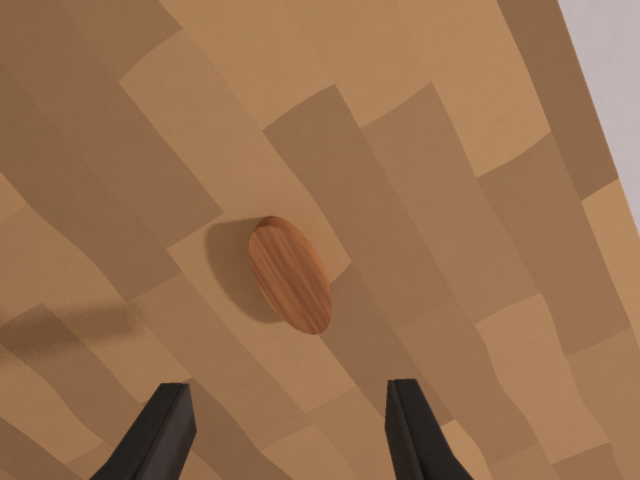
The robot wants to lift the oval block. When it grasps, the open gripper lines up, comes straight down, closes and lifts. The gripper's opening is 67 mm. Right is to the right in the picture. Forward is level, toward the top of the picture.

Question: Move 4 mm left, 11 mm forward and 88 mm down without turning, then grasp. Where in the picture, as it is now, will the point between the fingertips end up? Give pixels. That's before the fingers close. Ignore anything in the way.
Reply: (292, 272)

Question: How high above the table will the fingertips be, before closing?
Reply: 13 mm

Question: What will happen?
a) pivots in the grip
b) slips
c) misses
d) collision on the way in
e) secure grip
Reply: e
